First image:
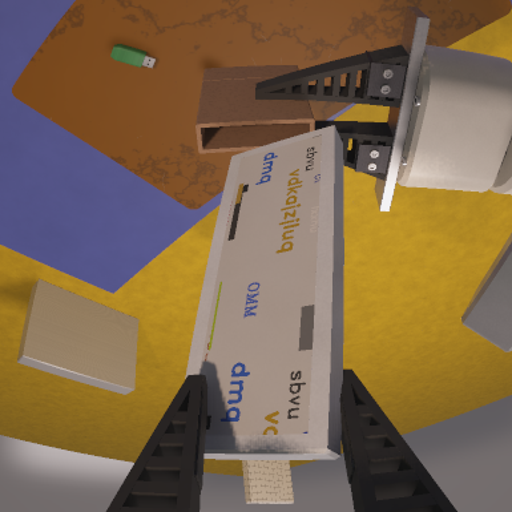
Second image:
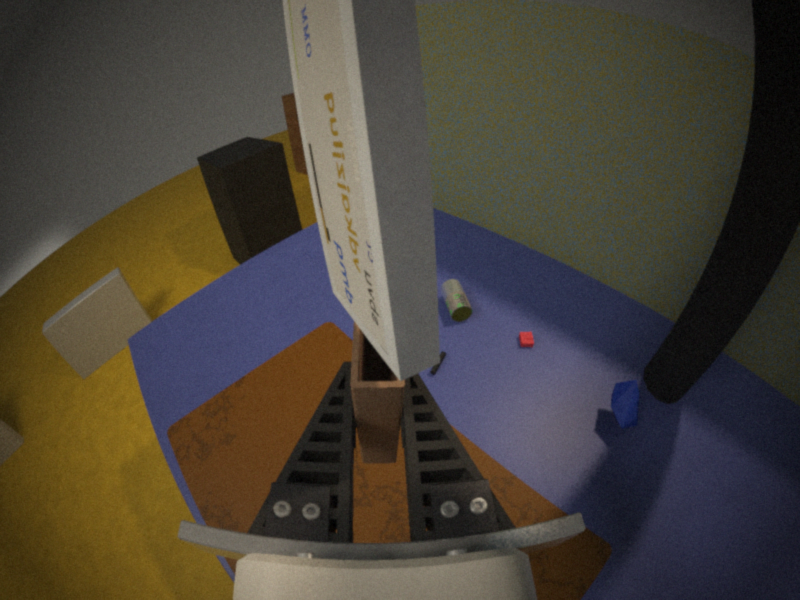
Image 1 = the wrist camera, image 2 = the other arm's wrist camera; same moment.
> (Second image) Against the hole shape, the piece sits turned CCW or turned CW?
CCW
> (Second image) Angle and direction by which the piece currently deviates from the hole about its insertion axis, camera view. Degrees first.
26° counterclockwise
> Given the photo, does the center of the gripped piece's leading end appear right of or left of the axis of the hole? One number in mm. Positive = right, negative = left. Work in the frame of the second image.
0.2
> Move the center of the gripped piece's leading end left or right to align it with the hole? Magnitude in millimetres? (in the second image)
Left, 0.2 mm
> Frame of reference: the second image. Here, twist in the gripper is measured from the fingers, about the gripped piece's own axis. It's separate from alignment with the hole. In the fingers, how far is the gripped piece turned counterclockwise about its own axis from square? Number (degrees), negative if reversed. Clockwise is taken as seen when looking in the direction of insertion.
26
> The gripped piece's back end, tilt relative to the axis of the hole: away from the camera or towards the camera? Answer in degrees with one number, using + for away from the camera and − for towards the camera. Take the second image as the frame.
10
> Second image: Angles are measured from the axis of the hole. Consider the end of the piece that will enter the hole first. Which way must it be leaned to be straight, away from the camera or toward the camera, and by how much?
Away from the camera, 10°
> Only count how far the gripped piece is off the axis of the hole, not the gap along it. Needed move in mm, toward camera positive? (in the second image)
-12.5 mm
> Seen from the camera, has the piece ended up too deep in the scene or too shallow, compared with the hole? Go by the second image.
Too shallow
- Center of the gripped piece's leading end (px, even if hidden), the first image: (286, 148)
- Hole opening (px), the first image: (255, 135)
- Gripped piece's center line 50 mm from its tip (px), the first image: (275, 239)
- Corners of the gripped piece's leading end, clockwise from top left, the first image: (235, 155), (333, 126), (340, 141), (244, 168)
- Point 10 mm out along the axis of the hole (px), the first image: (256, 147)
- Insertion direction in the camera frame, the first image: [-0.11, -0.78, 0.62]
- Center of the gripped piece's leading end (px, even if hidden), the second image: (377, 324)
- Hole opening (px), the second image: (377, 321)
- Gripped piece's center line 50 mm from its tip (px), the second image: (348, 140)
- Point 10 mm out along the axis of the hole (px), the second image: (376, 299)
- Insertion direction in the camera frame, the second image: [-0.05, 0.74, 0.68]
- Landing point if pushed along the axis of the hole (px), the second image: (377, 350)
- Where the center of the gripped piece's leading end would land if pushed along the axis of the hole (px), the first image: (283, 134)
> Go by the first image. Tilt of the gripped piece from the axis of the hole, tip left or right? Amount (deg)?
Right, 10°
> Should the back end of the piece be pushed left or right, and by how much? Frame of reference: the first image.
Right, 10°
